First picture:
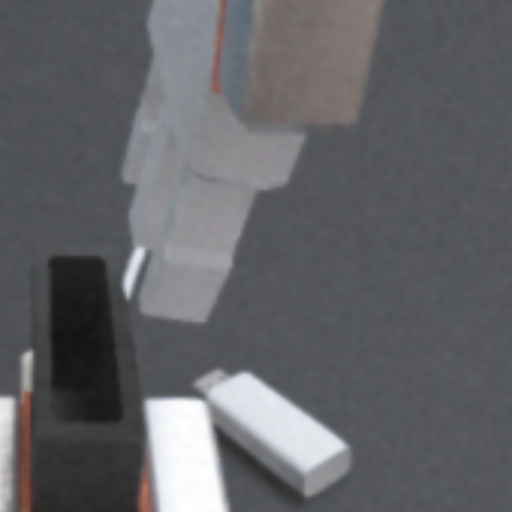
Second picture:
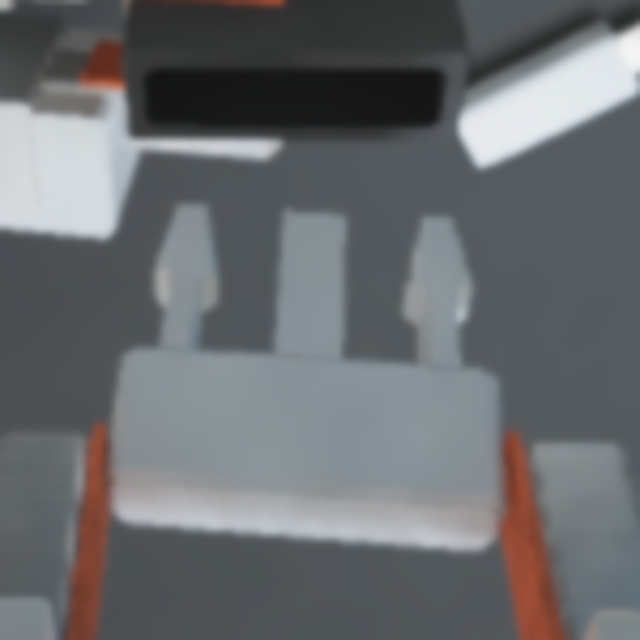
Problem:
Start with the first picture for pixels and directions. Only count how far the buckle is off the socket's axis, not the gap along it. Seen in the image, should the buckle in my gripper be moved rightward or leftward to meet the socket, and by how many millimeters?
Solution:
Leftward, 8.8 mm

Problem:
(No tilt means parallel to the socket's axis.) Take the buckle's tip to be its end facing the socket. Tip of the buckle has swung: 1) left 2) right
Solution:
1

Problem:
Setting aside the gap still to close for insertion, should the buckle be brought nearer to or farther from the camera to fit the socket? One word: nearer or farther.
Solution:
nearer

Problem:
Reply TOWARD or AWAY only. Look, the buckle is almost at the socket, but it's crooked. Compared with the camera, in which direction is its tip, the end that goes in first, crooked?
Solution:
AWAY

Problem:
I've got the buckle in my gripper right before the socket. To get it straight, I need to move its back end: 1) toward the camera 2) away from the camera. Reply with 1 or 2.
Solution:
2
